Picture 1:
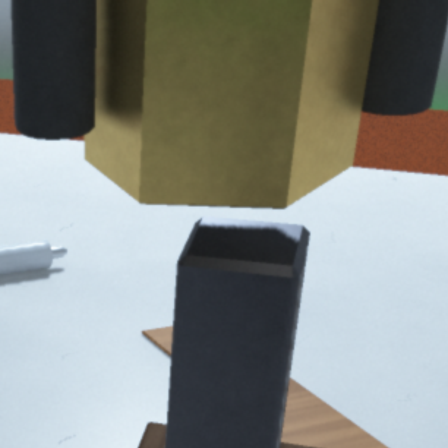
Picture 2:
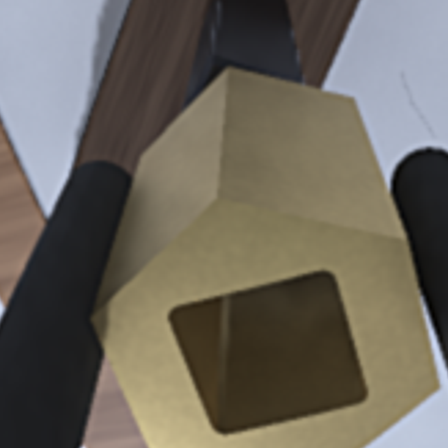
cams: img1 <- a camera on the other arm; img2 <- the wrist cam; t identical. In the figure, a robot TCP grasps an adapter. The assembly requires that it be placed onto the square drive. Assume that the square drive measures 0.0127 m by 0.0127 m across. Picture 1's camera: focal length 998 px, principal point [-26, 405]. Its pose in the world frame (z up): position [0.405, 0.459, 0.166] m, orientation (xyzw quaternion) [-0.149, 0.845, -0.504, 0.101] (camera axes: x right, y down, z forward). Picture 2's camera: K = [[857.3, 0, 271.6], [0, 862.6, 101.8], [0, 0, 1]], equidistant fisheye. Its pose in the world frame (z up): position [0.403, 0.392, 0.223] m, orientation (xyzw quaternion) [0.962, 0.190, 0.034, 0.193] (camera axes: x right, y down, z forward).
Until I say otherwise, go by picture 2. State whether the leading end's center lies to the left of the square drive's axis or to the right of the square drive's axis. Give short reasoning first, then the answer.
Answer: Leading end at [264, 182], square drive at [239, 121]
Gap along the axis ≈ 6.7 mm
Pushed straight on, it lands at [263, 160]
Its miss has a component of 23.3 px to the right
Scale that way ≈ 8.35 px/mm
Offset = 23.3 / 8.35 = 2.8 mm
Final answer: Right

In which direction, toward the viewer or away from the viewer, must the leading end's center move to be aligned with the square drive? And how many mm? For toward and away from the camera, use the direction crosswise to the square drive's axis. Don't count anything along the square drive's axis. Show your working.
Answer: Picture 2: leading end at [264, 182], square drive at [239, 121]
Picture 1: leading end at [214, 165], square drive at [245, 239]
Let g be the gap along the axis, d the offset away from picture 2's camera, and s the offset to the right in picture 2
s ≈ 2.8 mm
In picture 2 it looks 6.8 mm out along the axis: 0.33 g + 0.94 d - 0.04 s = 6.8
In picture 1 it looks 7.8 mm out along the axis: 0.92 g + 0.38 d - 0.11 s = 7.8
Solving: g = 6.8 mm, d = 5.0 mm
Final answer: 5.0 mm toward
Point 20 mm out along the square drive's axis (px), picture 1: [265, 48]
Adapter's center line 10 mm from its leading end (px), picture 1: [222, 71]
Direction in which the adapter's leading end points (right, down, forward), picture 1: [0.05, 0.84, 0.54]
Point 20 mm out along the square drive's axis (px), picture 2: [237, 189]
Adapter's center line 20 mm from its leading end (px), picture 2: [267, 268]
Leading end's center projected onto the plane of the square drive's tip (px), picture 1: [209, 223]
